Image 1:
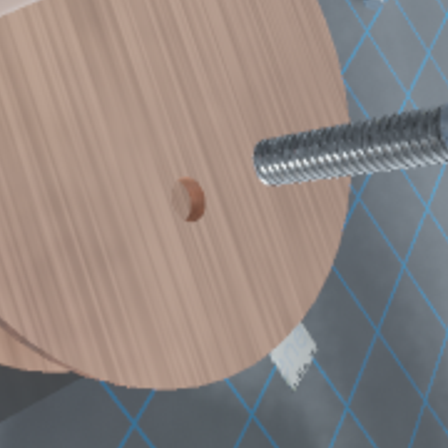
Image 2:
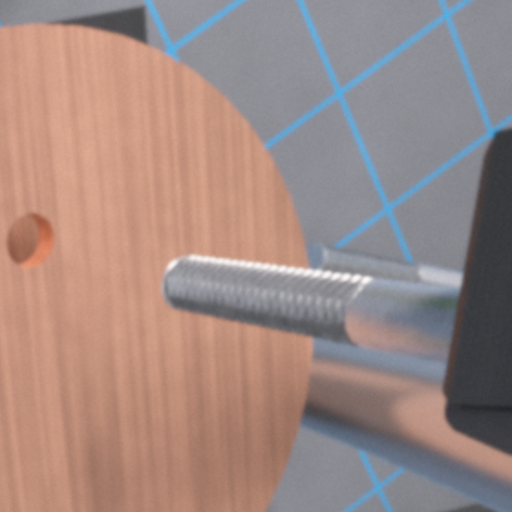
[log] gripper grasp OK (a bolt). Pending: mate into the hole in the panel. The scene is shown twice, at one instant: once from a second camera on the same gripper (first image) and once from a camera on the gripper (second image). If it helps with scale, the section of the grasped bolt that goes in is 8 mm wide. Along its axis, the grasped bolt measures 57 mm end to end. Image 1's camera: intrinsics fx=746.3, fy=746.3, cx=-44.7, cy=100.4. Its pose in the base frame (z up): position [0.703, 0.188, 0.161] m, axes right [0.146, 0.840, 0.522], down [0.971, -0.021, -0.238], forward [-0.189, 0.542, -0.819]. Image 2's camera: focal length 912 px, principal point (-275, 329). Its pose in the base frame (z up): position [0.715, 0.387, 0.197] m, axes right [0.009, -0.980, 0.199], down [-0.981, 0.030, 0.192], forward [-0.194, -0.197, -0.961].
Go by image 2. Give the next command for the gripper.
Swing the bolt's back end 2 degrees farther from the camera, pivoting on its tip. Shift the bolt 2.7 mm up in the image and 8.1 mm closer to the camera. Then guide it straight in.
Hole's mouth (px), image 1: (188, 199)
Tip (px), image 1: (266, 162)
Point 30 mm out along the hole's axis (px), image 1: (322, 179)
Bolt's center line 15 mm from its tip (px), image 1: (352, 148)
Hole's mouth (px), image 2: (30, 240)
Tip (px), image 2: (183, 283)
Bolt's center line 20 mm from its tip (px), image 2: (301, 302)
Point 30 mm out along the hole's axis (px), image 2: (161, 259)
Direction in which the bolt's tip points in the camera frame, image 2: [-0.23, -0.16, 0.96]
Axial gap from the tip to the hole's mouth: 26.1 mm
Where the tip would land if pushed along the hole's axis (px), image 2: (68, 263)
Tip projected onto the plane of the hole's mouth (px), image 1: (156, 182)
